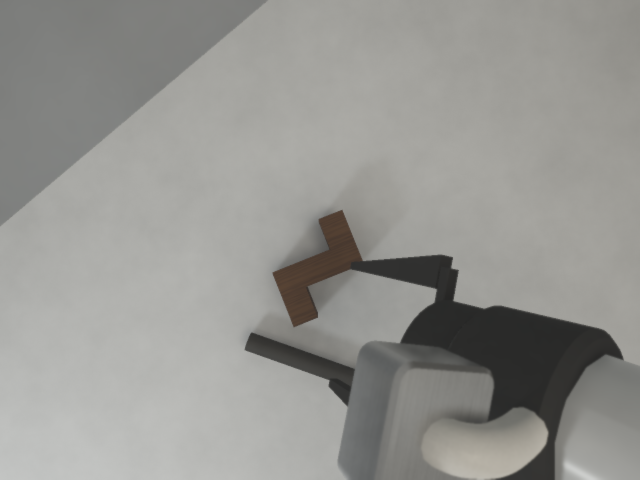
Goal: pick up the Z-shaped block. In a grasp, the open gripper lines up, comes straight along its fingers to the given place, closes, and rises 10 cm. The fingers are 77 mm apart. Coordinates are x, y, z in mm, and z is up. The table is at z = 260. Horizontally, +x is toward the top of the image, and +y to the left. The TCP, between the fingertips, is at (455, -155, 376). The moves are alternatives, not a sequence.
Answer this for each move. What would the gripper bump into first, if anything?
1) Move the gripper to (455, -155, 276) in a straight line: The Z-shaped block
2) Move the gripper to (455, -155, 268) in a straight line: The Z-shaped block
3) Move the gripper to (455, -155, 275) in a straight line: The Z-shaped block
